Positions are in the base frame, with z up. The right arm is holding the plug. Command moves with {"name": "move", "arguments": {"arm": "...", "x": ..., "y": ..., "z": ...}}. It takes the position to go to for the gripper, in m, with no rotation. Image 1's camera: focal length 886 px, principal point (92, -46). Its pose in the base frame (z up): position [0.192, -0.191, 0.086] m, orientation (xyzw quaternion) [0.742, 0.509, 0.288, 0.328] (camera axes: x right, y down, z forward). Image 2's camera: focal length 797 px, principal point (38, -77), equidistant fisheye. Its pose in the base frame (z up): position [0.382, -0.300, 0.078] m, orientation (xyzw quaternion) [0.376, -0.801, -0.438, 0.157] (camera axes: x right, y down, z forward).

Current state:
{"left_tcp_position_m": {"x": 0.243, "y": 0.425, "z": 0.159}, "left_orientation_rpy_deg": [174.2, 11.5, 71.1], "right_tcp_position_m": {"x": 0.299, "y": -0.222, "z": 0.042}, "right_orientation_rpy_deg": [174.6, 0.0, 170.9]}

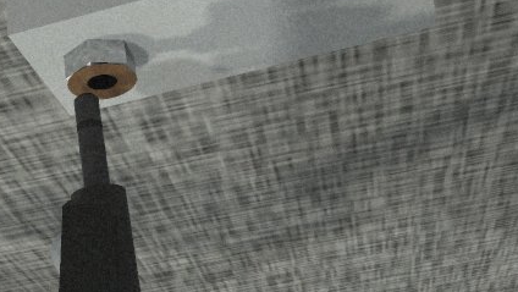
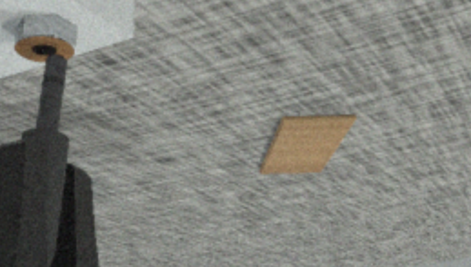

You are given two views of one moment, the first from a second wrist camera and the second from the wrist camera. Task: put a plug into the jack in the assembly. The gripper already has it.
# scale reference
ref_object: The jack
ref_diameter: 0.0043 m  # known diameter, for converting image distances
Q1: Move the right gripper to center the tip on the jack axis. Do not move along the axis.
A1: {"name": "move", "arguments": {"arm": "right", "x": 0.299, "y": -0.220, "z": 0.042}}
